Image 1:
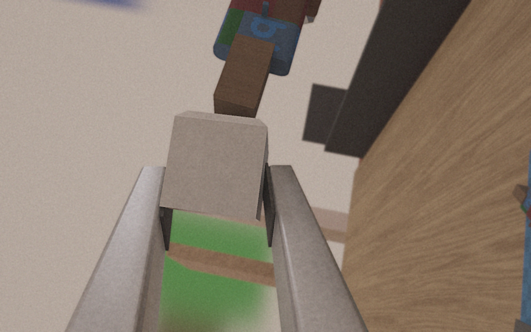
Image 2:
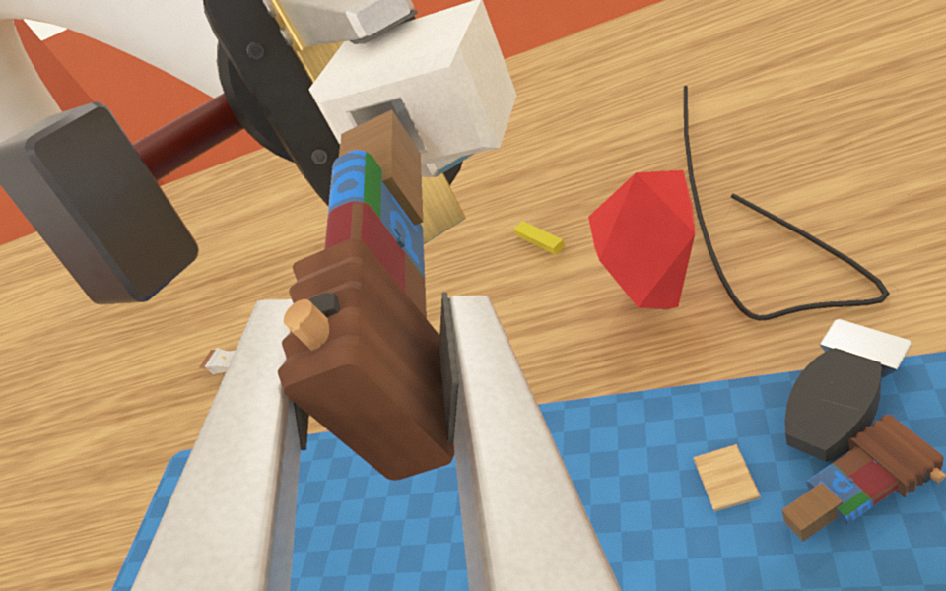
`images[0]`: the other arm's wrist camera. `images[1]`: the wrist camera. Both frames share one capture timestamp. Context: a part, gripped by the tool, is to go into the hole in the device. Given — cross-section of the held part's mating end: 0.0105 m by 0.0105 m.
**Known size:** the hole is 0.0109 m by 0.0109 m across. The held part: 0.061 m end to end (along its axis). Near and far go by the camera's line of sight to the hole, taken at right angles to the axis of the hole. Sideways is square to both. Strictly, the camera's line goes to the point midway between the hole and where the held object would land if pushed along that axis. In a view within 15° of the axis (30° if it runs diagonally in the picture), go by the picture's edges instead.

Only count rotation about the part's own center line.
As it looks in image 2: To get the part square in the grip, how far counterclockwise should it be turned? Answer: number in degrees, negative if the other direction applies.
-30

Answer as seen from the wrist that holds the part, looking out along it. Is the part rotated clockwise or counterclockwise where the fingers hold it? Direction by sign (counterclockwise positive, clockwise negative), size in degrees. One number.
+30
